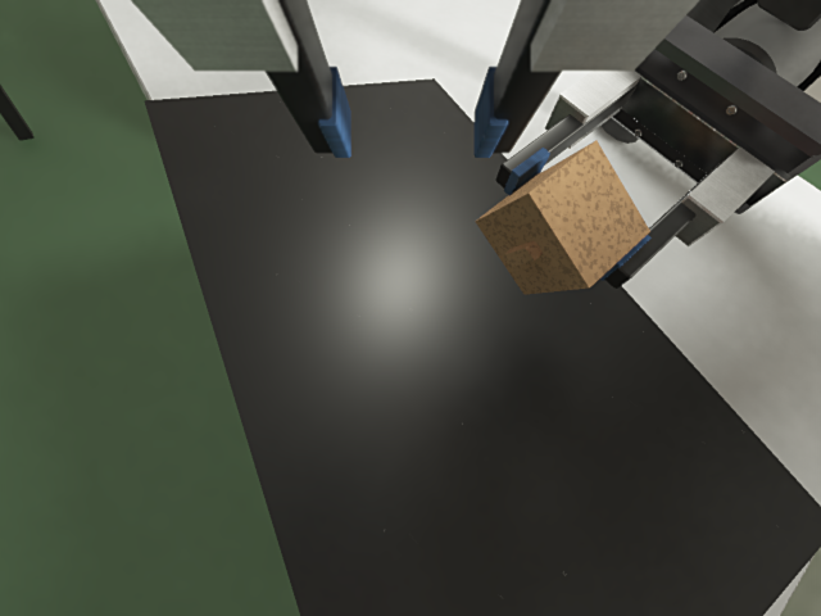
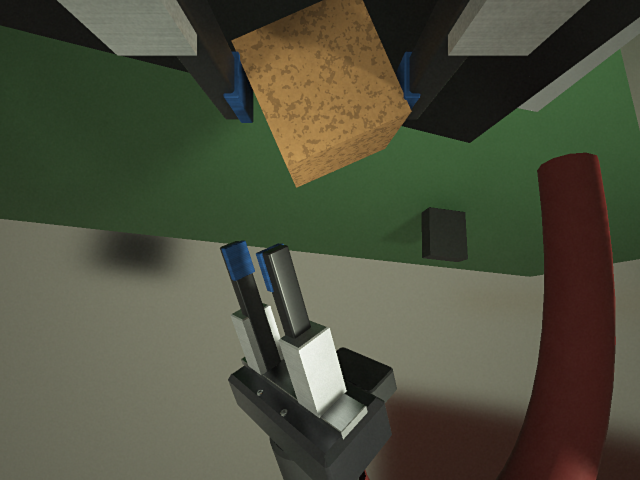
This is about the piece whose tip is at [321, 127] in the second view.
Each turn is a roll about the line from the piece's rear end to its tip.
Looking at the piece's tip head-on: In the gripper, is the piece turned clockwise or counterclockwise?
clockwise
